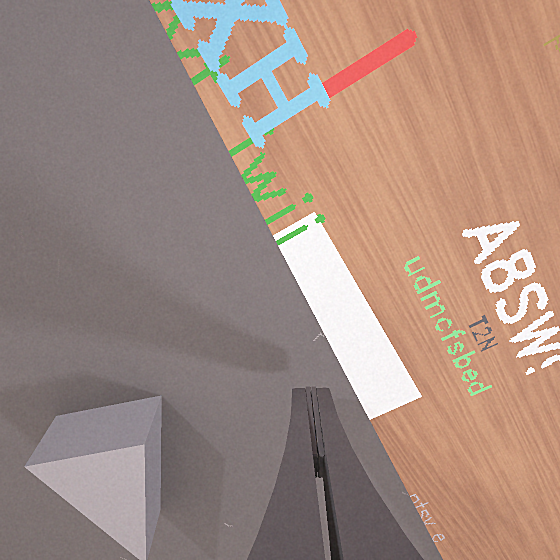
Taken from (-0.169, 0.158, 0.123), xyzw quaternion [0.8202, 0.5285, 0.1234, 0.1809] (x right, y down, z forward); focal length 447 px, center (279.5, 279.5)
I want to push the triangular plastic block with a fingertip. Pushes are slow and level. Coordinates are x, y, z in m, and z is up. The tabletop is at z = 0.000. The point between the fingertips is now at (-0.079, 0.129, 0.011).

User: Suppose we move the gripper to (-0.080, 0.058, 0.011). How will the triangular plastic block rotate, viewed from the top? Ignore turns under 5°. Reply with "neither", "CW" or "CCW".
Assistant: CCW
